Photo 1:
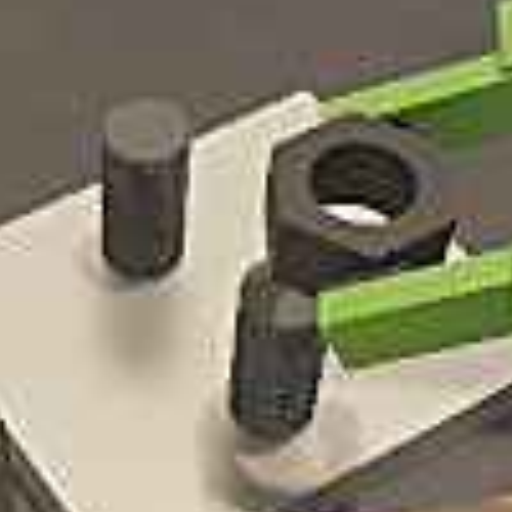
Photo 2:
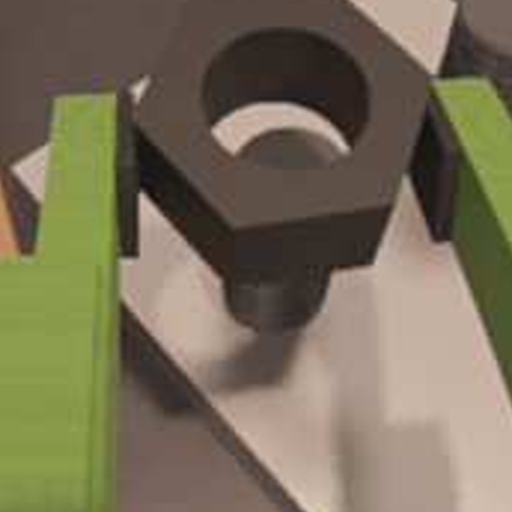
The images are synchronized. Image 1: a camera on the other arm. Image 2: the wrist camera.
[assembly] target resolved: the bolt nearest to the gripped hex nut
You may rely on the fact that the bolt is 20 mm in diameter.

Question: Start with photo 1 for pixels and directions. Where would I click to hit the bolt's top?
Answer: (287, 288)
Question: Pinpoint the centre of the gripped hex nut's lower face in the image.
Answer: (349, 244)
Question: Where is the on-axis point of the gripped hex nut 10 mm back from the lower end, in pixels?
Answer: (357, 208)
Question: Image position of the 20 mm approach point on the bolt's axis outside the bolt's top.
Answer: (297, 221)
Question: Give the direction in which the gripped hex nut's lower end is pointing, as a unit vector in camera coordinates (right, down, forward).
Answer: [-0.05, 0.56, 0.82]
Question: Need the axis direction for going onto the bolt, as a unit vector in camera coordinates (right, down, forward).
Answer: [-0.03, 0.56, 0.83]
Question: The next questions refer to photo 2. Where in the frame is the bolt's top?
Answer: (291, 177)
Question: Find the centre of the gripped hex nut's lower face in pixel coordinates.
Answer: (276, 168)
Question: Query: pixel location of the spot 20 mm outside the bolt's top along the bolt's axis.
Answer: (303, 102)
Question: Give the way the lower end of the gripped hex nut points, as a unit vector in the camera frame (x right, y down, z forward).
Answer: [0.05, 0.53, 0.84]
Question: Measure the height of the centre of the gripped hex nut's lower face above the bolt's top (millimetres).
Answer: 20 mm
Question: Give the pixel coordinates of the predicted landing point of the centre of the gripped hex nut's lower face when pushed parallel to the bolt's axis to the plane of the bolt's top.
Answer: (267, 237)
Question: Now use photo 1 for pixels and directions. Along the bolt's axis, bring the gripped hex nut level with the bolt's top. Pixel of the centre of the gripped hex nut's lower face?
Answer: (337, 310)
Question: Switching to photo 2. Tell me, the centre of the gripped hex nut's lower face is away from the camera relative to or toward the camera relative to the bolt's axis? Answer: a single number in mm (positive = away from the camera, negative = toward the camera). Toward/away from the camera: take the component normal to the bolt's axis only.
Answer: -11
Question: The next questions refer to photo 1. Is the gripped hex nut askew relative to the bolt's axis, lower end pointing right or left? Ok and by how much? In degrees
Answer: left, 1°
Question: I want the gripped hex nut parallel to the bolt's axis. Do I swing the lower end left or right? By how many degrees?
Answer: right, 1°
